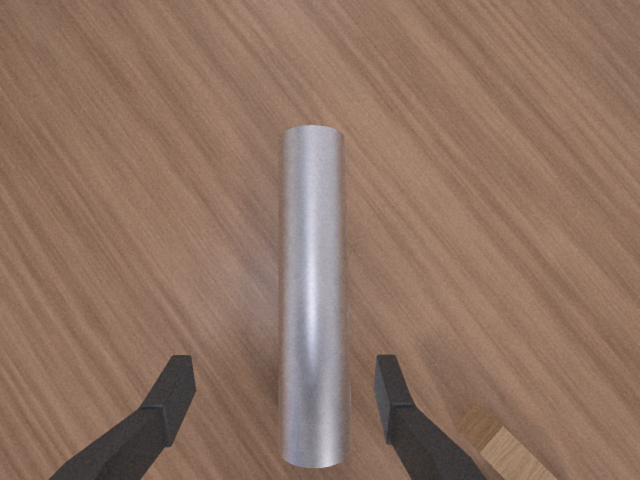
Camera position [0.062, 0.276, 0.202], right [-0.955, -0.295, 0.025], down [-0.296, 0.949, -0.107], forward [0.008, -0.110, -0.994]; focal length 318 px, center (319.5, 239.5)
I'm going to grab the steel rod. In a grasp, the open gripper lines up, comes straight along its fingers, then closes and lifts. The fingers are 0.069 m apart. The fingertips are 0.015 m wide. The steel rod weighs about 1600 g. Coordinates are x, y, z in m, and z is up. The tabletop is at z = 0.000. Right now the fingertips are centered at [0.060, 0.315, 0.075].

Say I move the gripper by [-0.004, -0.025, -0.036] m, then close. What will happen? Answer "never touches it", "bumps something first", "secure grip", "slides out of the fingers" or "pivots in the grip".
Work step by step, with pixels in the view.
Open fingertips: [244, 304] and [381, 304]
Their height above the table: 0.040 m
Way in: clear.
The fingers overlap it by 0.003 m from their tips.
They meet a corner or a slope.
That's too steep for friction to hold.
Answer: slides out of the fingers
